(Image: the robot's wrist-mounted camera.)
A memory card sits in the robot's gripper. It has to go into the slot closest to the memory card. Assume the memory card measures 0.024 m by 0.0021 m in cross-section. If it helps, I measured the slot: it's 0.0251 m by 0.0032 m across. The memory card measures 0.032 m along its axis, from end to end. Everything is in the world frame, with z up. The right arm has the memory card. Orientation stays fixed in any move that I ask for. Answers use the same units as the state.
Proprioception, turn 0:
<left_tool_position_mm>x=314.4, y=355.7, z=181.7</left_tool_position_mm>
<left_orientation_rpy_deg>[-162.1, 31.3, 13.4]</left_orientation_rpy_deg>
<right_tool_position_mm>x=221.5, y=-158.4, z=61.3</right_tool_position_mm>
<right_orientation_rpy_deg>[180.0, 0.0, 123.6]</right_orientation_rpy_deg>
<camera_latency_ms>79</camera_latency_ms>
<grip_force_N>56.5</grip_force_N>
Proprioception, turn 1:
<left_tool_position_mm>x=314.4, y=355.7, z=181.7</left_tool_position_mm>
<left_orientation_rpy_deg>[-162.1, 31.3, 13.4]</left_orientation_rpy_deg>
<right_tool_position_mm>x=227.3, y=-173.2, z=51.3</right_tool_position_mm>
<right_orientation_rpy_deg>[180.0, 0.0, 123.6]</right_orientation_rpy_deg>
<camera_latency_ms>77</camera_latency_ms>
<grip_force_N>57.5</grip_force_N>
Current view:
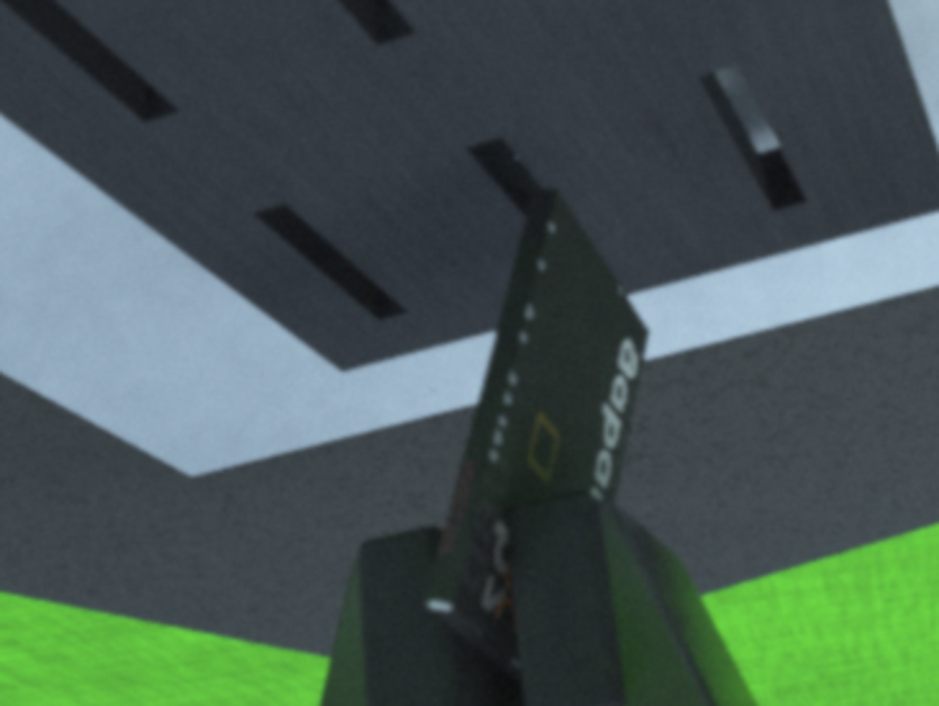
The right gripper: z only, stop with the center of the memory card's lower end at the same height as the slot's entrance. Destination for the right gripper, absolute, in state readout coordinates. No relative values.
x=227.3, y=-173.2, z=44.0

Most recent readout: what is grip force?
57.5 N
